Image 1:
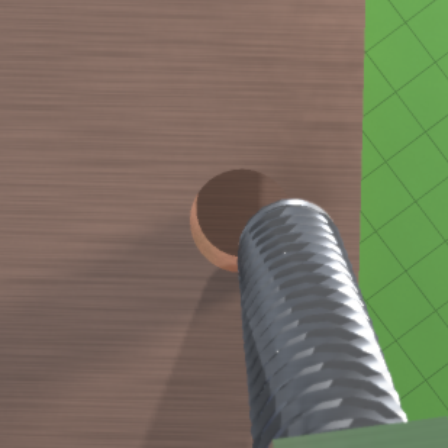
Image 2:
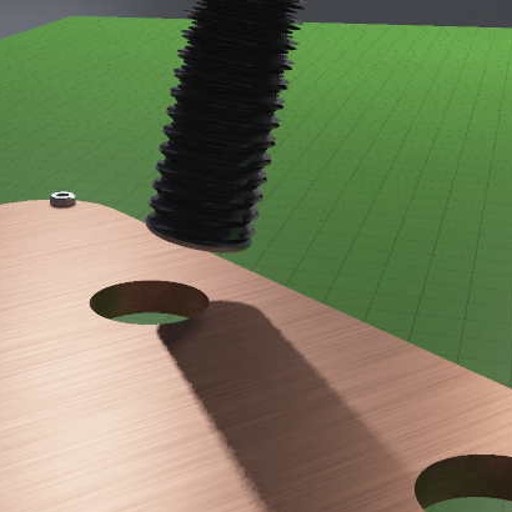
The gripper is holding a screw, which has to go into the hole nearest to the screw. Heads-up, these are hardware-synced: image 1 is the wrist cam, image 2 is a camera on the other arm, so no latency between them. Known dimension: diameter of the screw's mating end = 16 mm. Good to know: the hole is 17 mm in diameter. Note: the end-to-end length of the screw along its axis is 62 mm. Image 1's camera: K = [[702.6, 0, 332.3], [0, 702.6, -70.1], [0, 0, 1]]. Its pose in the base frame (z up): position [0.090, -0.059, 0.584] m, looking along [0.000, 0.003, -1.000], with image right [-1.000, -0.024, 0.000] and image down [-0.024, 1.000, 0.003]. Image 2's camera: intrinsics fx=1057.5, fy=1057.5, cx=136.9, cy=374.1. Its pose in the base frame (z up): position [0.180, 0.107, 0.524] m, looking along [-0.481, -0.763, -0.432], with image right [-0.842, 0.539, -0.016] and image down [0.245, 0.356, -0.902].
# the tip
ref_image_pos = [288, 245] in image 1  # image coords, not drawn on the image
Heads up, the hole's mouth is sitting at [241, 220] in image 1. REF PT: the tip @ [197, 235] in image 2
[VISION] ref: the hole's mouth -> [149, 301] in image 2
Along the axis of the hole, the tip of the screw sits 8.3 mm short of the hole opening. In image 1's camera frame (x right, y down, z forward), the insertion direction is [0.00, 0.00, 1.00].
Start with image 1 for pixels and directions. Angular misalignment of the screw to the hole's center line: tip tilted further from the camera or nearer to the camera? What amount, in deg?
2° nearer
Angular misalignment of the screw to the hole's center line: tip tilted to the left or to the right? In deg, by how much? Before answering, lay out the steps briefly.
Tip at [288, 245]
30 mm back along its center line: [320, 388]
If it were straight, that would be at [271, 369]
The difference has a component of 52.2 px to the right
At about 9.07 px/mm, that's 52.2 / 9.07 = 5.8 mm
Its back end leans asin(5.8 / 30) = 11° that way, so its tip points to the left
Answer: 11° left
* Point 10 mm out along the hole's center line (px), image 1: [233, 248]
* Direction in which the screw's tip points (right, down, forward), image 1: [-0.18, -0.09, 0.98]
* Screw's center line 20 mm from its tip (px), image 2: [227, 94]
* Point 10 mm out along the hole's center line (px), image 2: [148, 233]
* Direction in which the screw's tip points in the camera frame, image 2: [-0.18, 0.90, 0.40]
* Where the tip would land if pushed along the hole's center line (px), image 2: [197, 289]
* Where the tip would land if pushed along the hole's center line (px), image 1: [291, 223]
